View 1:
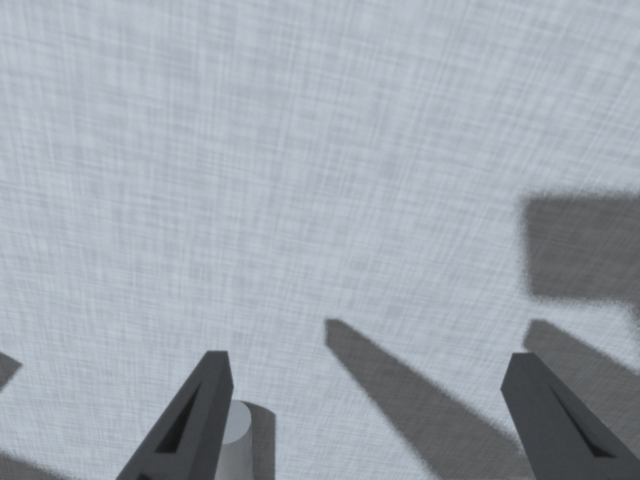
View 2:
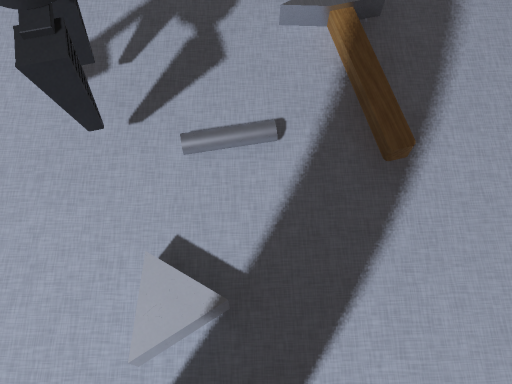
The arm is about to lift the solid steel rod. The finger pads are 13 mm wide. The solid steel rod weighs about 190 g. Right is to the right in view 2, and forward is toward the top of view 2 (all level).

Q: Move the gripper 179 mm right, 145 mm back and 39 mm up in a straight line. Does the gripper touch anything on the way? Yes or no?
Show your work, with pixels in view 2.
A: Path of the gripper's tip: [91, 93] to [317, 243]
Height above the table: 40 mm to 79 mm
Nothing is in the way.
Answer: No
